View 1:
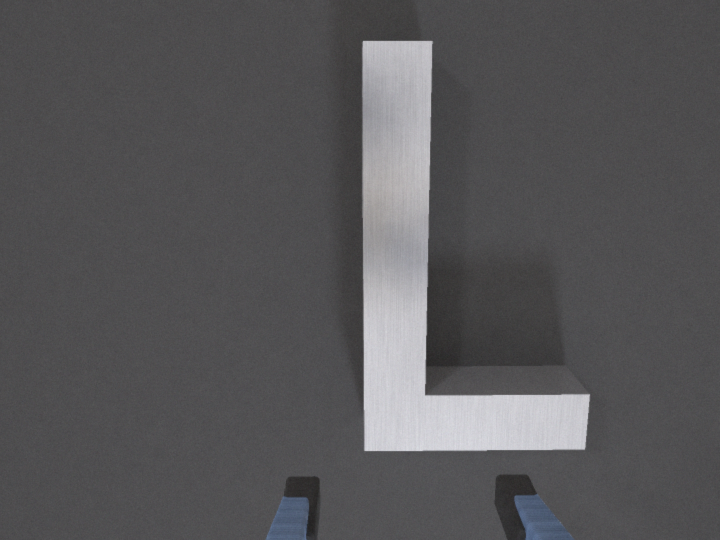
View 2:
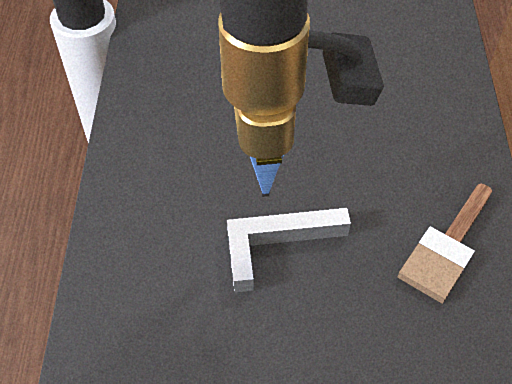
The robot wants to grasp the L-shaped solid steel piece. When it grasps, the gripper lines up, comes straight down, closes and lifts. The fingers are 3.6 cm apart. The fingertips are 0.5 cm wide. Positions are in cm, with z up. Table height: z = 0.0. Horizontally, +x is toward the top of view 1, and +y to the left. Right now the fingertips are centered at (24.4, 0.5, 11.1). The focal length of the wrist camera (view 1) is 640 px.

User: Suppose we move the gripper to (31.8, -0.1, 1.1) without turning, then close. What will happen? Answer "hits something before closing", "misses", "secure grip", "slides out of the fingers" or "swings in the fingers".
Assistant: swings in the fingers

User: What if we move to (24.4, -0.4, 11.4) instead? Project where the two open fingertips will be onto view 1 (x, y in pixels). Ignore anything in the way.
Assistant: (362, 500) and (541, 499)

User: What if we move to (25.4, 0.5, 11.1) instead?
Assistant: (319, 448) and (497, 446)

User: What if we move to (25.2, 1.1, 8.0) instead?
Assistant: (300, 393) and (444, 392)

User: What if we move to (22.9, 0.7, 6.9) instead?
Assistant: (318, 453) and (449, 452)

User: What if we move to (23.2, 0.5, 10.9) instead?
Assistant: (321, 536) and (490, 534)

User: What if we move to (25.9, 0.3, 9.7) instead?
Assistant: (331, 397) and (493, 396)
